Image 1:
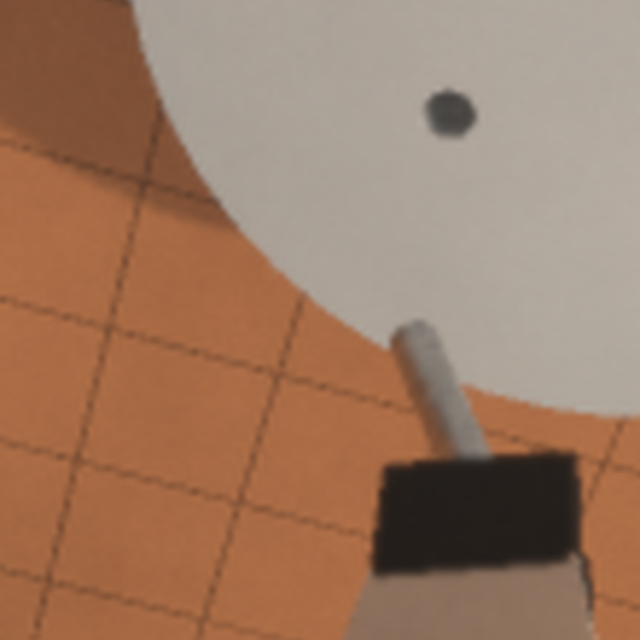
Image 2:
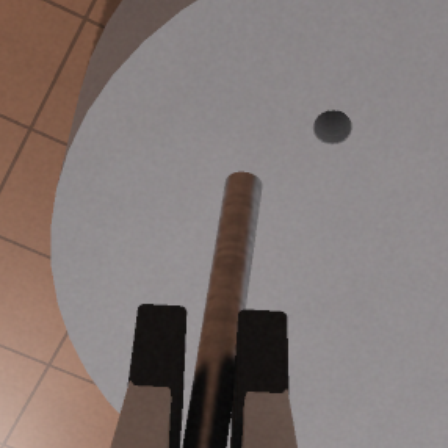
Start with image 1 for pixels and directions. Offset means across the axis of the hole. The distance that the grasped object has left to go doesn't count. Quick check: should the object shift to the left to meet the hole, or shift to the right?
It should shift to the right.
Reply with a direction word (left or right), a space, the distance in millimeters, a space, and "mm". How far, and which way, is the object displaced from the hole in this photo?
left 0.6 mm
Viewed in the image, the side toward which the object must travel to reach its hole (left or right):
Right
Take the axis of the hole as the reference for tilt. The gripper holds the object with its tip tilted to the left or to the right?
The tip is tilted to the left.
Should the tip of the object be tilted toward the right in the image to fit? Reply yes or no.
yes
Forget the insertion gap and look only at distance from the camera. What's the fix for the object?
Move it toward the camera.
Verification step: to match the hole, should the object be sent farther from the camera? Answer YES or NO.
NO
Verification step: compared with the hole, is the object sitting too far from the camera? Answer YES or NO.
YES
